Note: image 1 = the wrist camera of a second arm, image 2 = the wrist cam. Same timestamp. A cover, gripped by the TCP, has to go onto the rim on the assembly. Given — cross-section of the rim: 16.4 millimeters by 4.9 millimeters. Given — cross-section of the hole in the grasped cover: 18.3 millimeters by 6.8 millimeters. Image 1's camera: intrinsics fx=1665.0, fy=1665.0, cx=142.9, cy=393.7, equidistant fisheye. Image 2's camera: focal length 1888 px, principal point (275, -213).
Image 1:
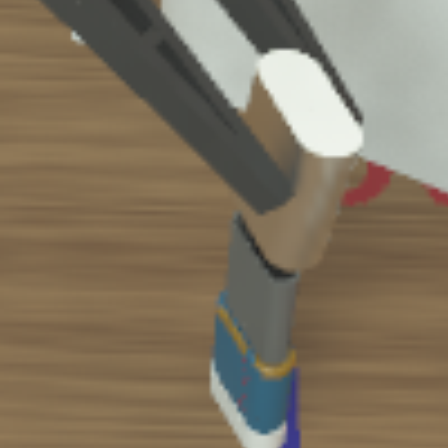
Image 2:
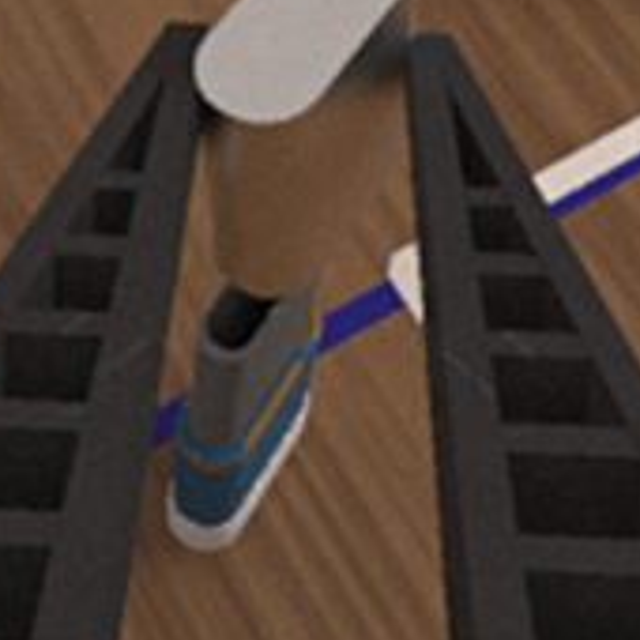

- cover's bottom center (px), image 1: (274, 218)
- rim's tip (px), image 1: (265, 245)
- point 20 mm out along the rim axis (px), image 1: (275, 157)
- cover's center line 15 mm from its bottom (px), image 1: (295, 147)
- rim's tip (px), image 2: (263, 277)
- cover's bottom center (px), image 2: (311, 191)
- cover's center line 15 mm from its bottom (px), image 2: (310, 83)
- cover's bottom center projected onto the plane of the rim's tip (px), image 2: (301, 251)
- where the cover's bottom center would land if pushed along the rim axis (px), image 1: (268, 265)
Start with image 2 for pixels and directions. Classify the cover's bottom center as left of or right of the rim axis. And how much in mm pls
right, 2.8 mm
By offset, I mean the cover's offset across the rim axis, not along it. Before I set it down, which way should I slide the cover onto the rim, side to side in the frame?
Left
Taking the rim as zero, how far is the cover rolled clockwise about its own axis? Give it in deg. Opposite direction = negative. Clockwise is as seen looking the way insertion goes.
3
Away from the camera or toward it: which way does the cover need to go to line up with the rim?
toward
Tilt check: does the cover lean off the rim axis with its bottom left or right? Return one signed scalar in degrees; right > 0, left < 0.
6
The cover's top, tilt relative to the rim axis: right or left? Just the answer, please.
left
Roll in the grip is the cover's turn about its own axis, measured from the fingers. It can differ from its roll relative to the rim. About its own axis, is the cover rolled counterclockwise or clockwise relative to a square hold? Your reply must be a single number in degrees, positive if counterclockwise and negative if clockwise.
-32
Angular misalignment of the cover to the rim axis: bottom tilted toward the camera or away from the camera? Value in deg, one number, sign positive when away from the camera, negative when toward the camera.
-5
